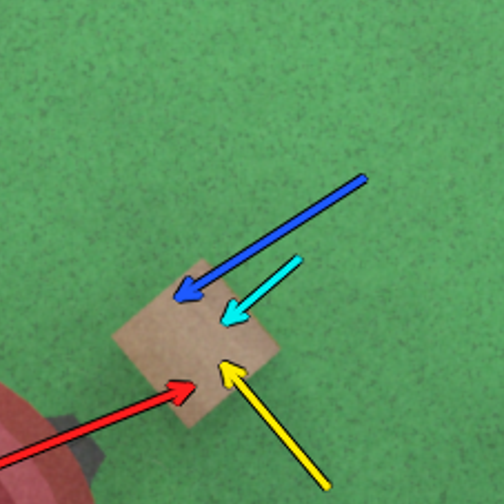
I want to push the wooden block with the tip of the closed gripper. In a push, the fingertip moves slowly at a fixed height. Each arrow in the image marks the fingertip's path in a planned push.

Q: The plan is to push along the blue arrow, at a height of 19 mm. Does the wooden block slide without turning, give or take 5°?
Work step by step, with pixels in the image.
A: The push goes from (363, 178) to (179, 297).
In the image, it goes mostly left.
The center of mass is at (200, 341).
The push's line passes above the center of mass.
Pushing left, above the center of mass, turns it counterclockwise.
Answer: No.
